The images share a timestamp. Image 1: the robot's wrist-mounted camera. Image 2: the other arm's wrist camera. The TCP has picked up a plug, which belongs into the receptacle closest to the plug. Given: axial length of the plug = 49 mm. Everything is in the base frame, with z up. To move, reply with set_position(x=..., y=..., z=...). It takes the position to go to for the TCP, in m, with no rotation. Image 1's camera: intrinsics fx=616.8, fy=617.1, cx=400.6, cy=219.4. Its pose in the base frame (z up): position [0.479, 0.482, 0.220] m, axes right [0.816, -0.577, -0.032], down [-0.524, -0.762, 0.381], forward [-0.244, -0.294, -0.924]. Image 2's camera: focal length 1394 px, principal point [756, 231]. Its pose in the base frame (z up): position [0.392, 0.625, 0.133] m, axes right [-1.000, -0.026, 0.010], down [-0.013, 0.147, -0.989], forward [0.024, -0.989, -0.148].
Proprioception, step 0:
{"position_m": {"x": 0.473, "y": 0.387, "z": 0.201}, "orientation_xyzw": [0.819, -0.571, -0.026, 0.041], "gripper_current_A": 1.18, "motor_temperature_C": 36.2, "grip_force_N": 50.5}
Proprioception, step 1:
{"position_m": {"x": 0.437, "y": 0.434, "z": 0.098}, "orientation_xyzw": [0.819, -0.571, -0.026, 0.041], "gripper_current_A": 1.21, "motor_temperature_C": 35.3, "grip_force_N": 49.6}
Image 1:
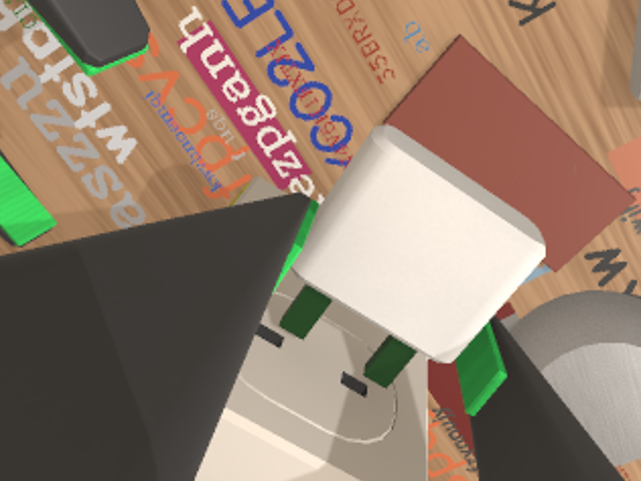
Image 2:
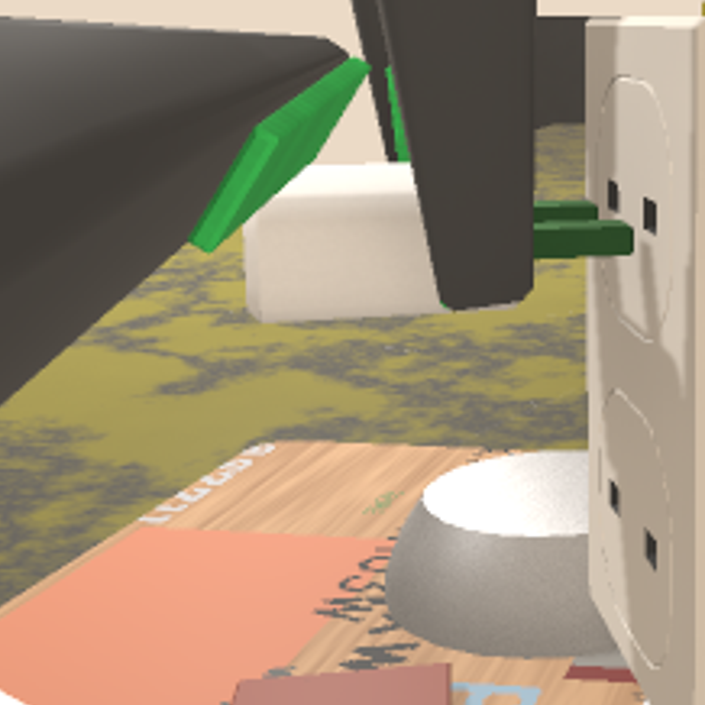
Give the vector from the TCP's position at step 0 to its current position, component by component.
{"x": -0.036, "y": 0.047, "z": -0.103}
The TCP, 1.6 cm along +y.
set_position(x=0.437, y=0.450, z=0.098)
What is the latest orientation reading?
[0.819, -0.571, -0.026, 0.041]
